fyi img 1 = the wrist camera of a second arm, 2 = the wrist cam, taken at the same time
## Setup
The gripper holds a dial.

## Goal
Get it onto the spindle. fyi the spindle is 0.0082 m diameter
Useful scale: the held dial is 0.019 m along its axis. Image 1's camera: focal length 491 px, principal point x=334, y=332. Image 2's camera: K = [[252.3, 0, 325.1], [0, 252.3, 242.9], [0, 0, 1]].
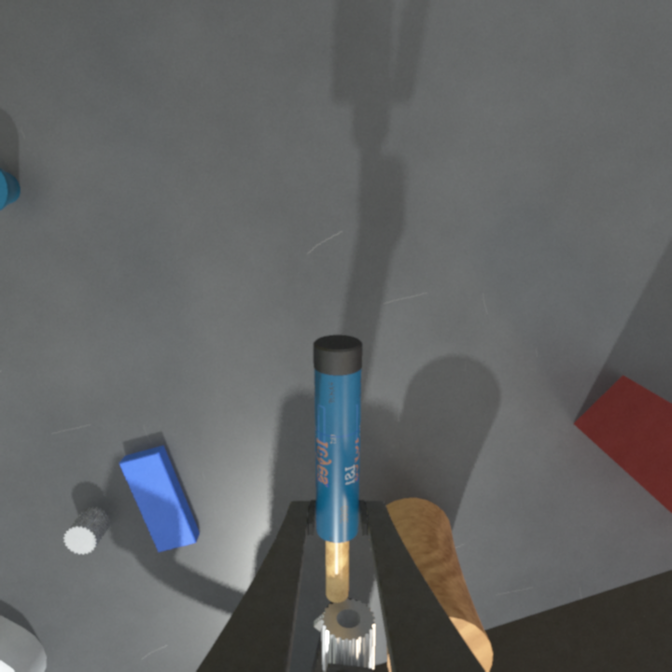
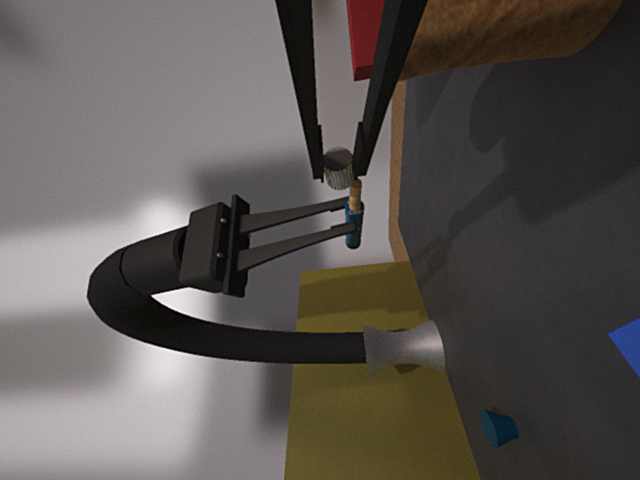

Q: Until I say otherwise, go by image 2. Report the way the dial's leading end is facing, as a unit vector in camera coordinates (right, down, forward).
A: [0.17, 0.39, 0.91]

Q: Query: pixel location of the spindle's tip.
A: x=355, y=183

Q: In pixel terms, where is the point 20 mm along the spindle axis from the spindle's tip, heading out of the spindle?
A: x=356, y=162

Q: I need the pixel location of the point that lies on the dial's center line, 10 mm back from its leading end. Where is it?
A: x=338, y=168

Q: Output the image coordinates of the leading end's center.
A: x=340, y=178

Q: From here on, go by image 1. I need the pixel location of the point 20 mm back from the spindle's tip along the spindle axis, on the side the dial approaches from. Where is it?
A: x=337, y=634

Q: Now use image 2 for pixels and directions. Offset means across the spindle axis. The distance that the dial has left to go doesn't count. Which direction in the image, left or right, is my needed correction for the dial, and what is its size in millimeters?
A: Right, 10 mm

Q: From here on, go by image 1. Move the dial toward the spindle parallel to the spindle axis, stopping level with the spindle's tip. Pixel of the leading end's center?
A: x=348, y=615

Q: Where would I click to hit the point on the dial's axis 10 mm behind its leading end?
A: x=348, y=642

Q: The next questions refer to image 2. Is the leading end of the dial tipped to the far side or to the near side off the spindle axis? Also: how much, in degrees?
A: 0.6° to the far side

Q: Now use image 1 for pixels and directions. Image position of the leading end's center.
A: x=348, y=618

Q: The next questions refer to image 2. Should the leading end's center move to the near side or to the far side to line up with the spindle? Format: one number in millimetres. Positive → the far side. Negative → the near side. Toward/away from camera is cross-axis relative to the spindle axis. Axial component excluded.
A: -3

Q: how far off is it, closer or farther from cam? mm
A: farther, 3 mm

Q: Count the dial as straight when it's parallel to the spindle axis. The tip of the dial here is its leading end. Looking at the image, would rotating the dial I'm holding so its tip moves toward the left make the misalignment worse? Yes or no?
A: No

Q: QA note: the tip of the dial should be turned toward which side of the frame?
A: Left

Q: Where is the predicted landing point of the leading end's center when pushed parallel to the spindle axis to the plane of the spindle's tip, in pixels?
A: x=340, y=179

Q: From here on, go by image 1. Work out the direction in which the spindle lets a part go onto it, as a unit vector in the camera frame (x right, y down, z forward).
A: [0.00, -0.95, -0.31]

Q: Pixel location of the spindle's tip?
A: x=337, y=593

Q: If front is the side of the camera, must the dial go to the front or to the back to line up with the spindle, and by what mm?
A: To the back, 9 mm.

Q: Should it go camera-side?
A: No.
